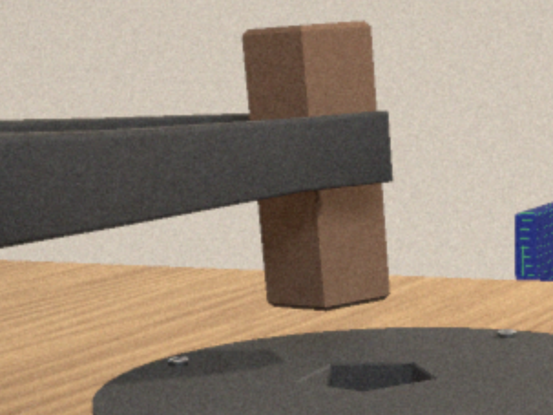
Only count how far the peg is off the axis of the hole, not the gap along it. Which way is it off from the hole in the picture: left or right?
Left

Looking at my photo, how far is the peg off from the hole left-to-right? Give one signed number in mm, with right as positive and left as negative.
-7.3 mm

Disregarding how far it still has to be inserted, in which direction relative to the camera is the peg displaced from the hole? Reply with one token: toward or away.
away

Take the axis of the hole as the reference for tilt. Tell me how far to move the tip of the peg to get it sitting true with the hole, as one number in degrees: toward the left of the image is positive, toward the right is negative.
2.3°

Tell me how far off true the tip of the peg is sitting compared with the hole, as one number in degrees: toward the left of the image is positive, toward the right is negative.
-2.3°

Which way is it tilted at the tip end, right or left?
right
